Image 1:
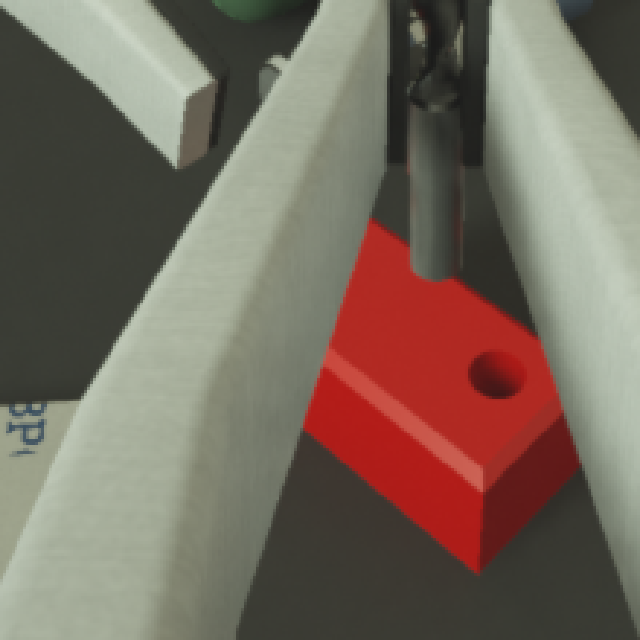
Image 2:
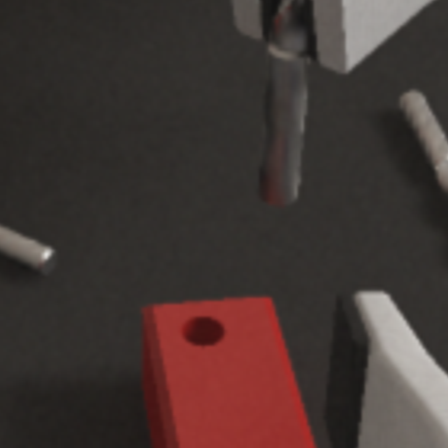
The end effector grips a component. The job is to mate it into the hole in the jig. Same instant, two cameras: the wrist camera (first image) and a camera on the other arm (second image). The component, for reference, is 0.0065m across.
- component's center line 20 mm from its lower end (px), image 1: x=436, y=149
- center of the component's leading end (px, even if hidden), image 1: x=436, y=265

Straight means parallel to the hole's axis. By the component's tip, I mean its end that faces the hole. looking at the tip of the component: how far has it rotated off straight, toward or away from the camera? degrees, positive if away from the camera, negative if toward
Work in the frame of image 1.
-2°
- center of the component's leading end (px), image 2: x=277, y=196
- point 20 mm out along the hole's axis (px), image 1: x=503, y=282

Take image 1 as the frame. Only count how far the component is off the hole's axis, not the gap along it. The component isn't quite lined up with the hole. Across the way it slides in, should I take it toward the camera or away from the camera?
away
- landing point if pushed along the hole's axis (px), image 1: x=432, y=414
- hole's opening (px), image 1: x=497, y=374
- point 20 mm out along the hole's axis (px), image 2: x=206, y=247
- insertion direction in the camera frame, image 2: [0.02, 0.75, 0.66]
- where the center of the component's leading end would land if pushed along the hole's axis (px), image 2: x=264, y=334

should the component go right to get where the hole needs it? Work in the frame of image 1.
yes

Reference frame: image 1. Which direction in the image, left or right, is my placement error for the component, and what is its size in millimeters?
Left, 8.7 mm
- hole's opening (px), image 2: x=203, y=331

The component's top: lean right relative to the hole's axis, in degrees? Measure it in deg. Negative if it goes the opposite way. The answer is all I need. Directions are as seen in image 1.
-1

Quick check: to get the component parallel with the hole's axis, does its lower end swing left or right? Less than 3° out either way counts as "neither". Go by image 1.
neither
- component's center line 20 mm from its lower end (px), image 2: x=285, y=96

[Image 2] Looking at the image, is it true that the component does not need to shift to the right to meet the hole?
Yes

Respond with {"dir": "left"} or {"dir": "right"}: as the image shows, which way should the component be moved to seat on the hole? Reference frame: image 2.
{"dir": "left"}
